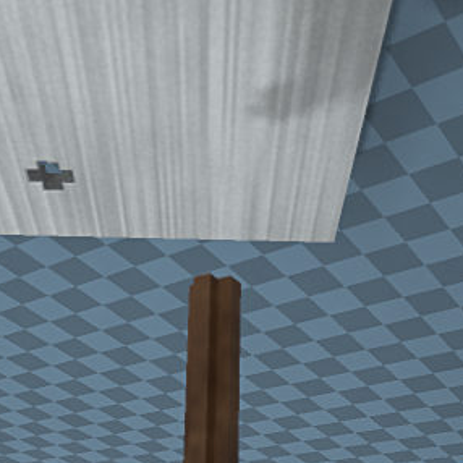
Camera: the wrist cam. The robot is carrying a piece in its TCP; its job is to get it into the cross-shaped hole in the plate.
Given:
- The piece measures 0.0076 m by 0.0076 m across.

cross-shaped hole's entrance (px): [50, 177]
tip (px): [215, 282]
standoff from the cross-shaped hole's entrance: 28.1 mm
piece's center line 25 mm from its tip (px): [211, 439]

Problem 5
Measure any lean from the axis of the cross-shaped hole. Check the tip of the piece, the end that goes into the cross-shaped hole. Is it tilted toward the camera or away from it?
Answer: Toward the camera

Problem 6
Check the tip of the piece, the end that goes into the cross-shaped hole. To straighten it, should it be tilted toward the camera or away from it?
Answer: Away from it

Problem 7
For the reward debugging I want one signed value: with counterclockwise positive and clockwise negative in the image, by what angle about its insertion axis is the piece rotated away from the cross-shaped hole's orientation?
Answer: 31.7°

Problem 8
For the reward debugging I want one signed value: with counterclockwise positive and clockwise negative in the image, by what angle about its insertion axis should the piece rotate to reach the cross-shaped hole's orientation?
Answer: -31.7°

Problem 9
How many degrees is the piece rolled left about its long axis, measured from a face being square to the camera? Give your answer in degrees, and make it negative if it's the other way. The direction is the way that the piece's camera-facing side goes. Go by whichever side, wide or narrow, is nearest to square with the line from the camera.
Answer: +31.7
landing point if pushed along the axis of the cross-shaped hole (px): [218, 140]

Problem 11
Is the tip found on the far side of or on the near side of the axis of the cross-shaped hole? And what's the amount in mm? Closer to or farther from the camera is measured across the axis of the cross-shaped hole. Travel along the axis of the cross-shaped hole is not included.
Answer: near side, 14.5 mm

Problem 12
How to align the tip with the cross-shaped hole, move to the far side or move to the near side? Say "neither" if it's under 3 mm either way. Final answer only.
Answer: far side
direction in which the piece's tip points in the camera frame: [0.02, -0.95, 0.30]
